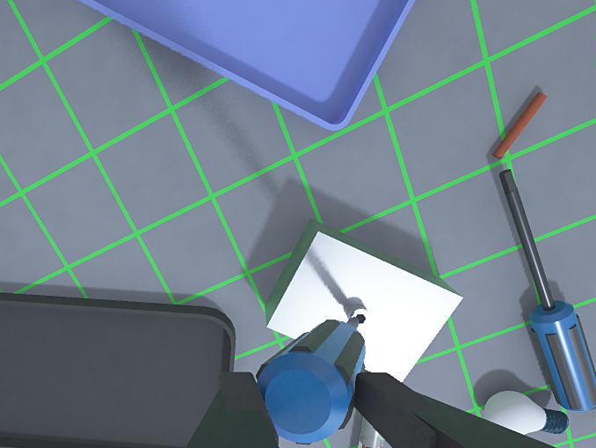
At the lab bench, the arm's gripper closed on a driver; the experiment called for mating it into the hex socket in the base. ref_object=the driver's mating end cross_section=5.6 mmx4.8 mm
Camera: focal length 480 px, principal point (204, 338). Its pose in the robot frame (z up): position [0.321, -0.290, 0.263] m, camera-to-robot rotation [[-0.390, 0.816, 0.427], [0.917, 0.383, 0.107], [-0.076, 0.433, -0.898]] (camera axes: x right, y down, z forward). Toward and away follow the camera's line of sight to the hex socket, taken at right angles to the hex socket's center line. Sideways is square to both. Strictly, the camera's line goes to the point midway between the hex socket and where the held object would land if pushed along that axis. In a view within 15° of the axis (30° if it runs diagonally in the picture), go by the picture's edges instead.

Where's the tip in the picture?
(354, 321)

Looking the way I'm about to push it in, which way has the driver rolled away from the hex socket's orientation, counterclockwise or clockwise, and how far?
Counterclockwise, 22.7°.

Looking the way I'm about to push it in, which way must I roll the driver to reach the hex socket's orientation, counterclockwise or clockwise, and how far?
Clockwise, 22.7°.

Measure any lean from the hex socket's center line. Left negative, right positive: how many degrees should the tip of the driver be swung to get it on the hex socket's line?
-6.5°

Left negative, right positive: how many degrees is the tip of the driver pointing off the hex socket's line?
6.5°

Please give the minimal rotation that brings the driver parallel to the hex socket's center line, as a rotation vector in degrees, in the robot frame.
[-22, 8, 0]

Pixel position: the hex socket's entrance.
(360, 319)

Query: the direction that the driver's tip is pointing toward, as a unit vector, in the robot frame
[0.13, 0.38, -0.92]

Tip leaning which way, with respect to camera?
Away from the camera.

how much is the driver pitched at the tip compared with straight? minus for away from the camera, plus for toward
-22.8°

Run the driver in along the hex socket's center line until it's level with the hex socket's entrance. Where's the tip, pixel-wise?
(353, 318)

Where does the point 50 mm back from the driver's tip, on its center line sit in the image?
(344, 335)

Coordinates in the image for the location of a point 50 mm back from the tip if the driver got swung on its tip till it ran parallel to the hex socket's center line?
(380, 371)

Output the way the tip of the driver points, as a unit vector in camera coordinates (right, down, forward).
[0.37, -0.15, 0.92]

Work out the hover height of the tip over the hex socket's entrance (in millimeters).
3.4 mm

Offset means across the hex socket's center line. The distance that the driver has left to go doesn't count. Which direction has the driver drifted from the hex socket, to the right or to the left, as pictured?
It has drifted to the left.

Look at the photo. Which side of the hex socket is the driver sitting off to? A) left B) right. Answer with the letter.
A

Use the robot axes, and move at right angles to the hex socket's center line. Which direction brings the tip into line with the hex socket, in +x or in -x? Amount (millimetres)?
-x, 1.4 mm

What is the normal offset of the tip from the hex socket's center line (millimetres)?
3.5 mm
